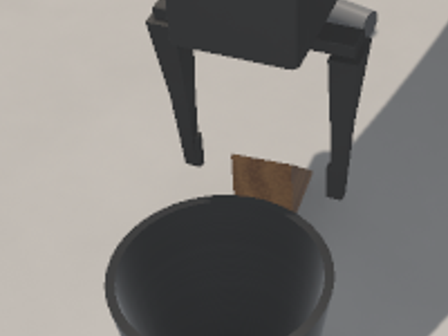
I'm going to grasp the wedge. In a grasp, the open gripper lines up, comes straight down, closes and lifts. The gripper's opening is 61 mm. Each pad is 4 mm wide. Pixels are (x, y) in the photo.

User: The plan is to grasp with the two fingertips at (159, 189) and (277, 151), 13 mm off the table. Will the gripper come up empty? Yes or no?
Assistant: Yes
